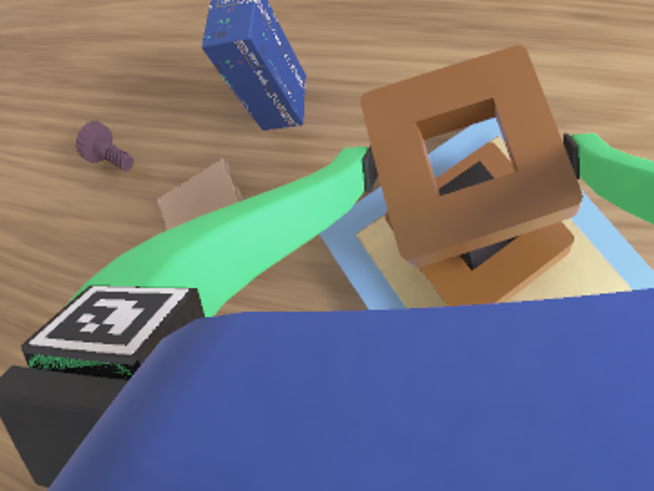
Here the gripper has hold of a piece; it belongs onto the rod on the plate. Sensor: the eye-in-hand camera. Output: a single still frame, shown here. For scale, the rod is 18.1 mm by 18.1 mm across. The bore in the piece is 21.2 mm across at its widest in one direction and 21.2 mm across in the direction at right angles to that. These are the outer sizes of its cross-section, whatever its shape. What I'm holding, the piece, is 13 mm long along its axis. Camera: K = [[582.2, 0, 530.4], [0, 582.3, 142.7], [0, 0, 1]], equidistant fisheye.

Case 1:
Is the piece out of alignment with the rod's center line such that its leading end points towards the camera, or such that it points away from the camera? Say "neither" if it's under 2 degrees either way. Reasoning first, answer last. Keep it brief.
Leading end at (470, 162)
10 mm back along its center line: (467, 150)
If it were straight, that would be at (468, 146)
The difference has a component of 3.2 px towards the camera
At about 3.47 px/mm, that's 3.2 / 3.47 = 0.9 mm
Its top leans asin(0.9 / 10) = 5° that way, so its leading end points away from the camera
Answer: away
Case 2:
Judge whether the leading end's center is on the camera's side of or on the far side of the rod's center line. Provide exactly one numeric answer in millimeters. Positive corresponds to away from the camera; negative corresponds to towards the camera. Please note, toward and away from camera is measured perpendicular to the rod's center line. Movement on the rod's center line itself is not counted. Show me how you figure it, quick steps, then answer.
Leading end at (470, 162), rod at (473, 199)
Gap along the axis ≈ 13.4 mm
Pushed straight on, it lands at (473, 181)
Its miss has a component of 18.4 px away from the camera
Scale that way ≈ 3.16 px/mm
Offset = 18.4 / 3.16 = 5.8 mm
Answer: 5.8
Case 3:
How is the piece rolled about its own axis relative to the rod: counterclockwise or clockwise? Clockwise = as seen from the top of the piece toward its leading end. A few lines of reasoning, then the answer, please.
Across its leading end, its midline runs from (389, 188) to (551, 136)
Matched to the rod, that would run from (401, 213) to (537, 113)
So it's rolled about 20° clockwise
Answer: clockwise
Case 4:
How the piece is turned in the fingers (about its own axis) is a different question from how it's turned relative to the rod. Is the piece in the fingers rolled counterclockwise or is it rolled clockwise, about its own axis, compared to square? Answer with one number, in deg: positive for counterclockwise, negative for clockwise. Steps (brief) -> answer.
Across its leading end, its midline runs from (389, 188) to (551, 136)
Square in the fingers, that would run from (386, 169) to (556, 155)
So it's rolled about 14° counterclockwise
Answer: 14
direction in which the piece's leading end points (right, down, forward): [0.00, 0.35, 0.94]
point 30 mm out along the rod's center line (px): (466, 156)
